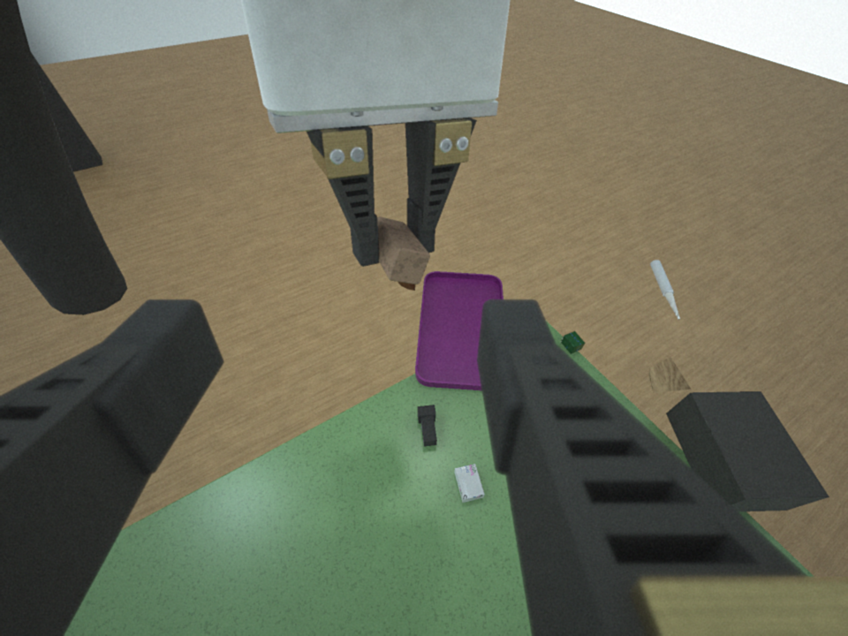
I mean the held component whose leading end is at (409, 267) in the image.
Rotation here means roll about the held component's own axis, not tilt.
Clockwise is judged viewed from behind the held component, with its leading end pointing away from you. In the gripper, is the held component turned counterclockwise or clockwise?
counterclockwise
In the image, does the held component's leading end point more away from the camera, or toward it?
toward
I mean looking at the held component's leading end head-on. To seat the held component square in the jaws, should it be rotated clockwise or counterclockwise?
counterclockwise
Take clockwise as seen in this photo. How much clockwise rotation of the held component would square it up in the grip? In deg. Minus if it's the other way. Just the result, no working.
-21
